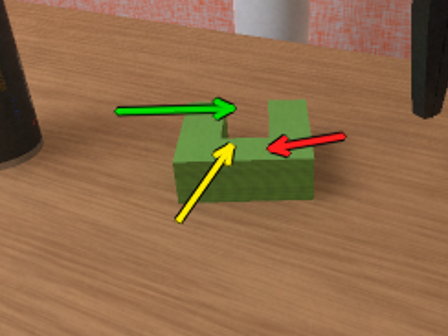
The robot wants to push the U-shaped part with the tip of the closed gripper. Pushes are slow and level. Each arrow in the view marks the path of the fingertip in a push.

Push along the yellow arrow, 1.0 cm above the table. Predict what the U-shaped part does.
It slides, and turns clockwise by about 30° (seen from above).

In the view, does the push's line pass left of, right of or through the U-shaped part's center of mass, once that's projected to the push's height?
Left of it

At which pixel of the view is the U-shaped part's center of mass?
[246, 151]

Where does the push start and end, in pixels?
From [179, 219] to [230, 146]
